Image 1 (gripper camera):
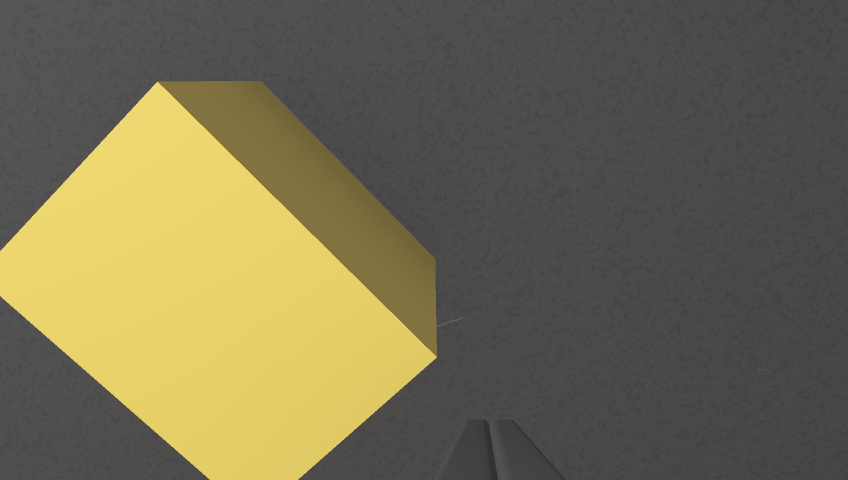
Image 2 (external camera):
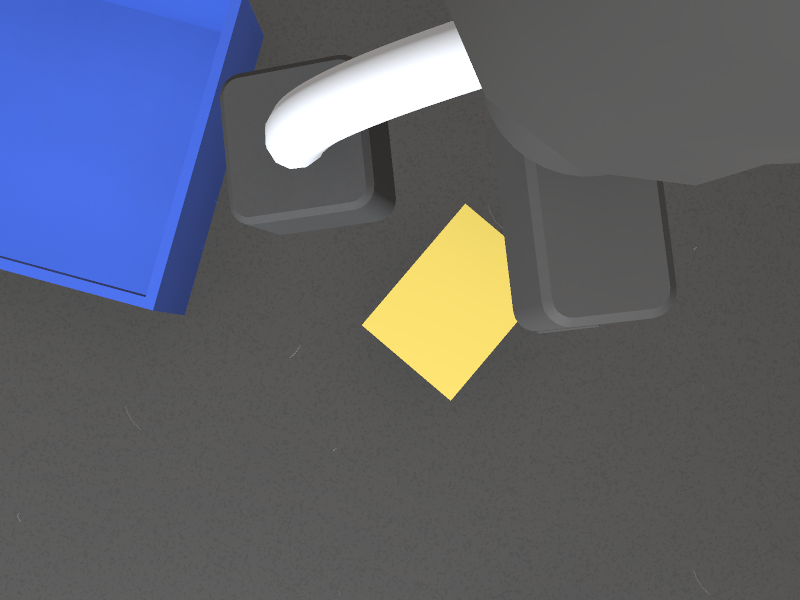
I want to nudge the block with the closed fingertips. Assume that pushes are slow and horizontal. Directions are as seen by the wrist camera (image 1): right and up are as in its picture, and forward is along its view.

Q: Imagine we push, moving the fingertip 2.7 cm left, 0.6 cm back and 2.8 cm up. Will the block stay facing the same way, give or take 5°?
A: No

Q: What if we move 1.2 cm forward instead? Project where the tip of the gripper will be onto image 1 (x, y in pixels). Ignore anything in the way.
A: (483, 415)
